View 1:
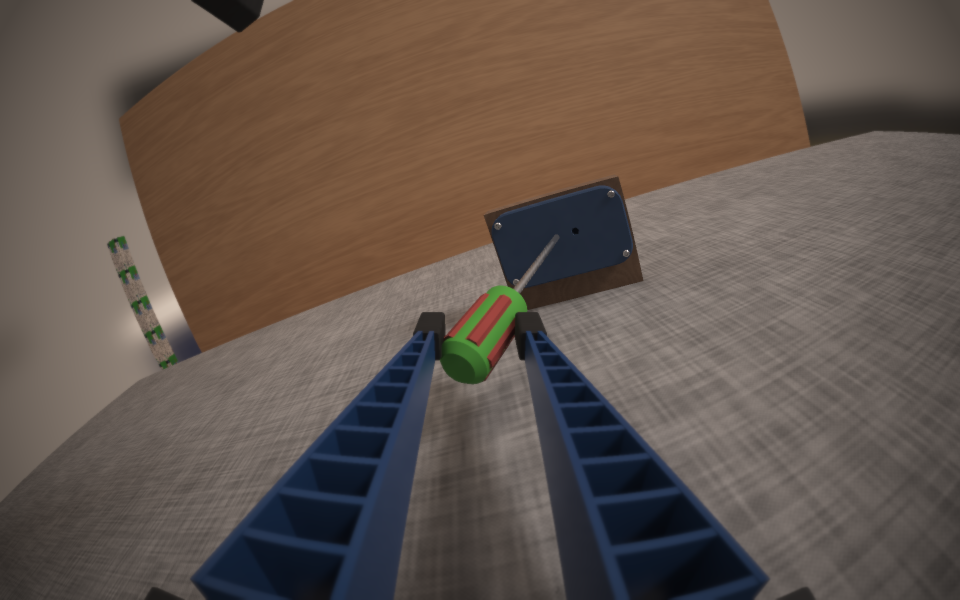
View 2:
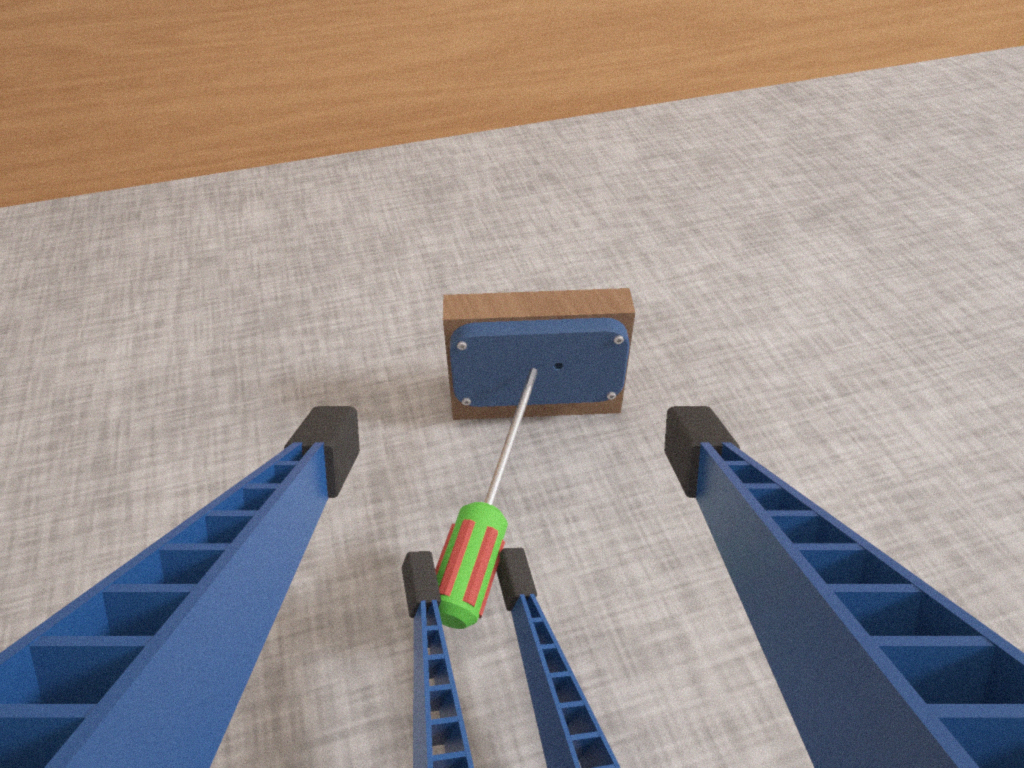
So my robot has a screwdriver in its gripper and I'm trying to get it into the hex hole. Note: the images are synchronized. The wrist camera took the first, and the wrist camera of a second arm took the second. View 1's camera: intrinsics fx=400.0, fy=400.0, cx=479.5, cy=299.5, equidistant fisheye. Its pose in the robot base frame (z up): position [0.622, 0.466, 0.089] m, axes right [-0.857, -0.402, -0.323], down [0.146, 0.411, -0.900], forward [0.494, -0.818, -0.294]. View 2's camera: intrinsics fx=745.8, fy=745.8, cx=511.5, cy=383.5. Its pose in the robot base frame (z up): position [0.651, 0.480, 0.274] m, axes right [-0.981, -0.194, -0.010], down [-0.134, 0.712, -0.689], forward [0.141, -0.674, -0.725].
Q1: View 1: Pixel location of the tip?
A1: [556, 236]
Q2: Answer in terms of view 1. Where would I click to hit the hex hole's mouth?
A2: [575, 231]
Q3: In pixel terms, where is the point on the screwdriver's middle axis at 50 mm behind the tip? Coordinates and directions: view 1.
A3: [526, 278]
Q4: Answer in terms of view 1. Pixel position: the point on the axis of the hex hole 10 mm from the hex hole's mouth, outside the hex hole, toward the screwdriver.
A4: [576, 235]
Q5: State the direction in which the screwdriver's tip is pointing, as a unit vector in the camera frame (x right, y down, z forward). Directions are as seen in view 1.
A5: [0.44, -0.51, 0.74]
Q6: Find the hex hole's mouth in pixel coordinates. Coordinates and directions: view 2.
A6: [558, 366]
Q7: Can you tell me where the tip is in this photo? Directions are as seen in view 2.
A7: [533, 370]
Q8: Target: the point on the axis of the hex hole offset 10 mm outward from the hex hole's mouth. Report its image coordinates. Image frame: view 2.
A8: [560, 382]
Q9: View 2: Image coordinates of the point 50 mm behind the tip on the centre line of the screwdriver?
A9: [501, 465]
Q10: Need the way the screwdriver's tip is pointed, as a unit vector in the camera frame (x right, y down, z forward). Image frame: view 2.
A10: [0.27, -0.76, 0.59]
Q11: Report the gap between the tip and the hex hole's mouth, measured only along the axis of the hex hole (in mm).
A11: 2.0 mm
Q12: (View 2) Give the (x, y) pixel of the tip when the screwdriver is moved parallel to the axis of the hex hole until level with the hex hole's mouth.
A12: [533, 367]
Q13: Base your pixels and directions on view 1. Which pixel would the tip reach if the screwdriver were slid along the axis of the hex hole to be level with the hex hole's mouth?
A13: [556, 236]
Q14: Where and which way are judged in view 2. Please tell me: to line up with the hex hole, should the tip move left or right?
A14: right
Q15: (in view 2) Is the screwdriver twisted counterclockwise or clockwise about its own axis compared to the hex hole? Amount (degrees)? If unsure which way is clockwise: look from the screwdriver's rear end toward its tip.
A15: Unclear from this view: probably between 28 deg clockwise and 9 deg counterclockwise. A closer look or another angle would help.
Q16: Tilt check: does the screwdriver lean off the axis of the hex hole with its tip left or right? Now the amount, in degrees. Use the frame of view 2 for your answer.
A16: right, 19 deg
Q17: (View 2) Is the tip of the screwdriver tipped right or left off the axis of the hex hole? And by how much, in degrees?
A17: right, 19 deg
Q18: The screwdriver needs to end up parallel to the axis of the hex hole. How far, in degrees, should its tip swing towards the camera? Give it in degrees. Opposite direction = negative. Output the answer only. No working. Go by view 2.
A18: -4
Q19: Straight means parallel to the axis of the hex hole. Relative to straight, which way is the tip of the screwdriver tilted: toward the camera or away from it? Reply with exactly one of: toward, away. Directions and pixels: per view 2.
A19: toward
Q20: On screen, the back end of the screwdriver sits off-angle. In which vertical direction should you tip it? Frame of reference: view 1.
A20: Up
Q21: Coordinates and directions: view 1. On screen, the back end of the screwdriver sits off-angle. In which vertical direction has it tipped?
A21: Down
